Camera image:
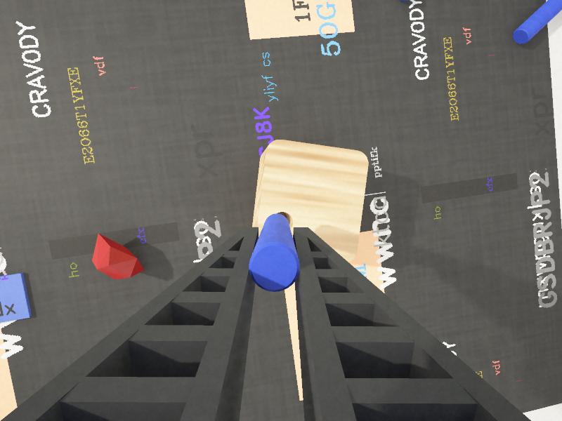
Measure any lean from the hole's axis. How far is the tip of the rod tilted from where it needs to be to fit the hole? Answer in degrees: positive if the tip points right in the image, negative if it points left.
+7.7°

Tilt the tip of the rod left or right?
Left

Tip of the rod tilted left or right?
Right

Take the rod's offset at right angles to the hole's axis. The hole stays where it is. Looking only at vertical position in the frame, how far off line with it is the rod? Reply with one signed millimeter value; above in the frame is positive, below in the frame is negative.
+0.7 mm

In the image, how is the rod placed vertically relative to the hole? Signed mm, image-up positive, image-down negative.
+0.7 mm

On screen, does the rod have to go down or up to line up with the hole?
Down

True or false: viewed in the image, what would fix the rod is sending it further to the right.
True

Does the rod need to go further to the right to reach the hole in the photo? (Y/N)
Y

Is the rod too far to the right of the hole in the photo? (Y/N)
N
